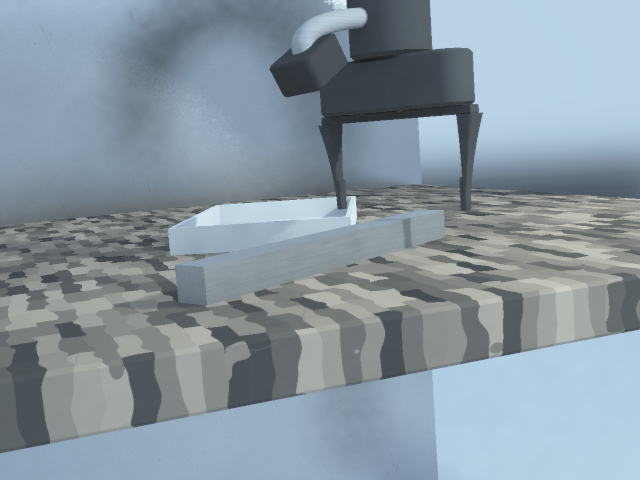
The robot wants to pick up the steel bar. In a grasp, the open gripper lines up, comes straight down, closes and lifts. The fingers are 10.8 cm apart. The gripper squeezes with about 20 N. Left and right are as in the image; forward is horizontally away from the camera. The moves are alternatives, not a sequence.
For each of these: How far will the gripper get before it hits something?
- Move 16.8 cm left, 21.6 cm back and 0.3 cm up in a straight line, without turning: All the way
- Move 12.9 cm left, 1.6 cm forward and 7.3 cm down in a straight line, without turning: About 4.6 cm
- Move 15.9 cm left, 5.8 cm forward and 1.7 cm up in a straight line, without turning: All the way
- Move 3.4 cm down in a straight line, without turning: About 0.4 cm
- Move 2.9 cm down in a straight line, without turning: About 0.6 cm
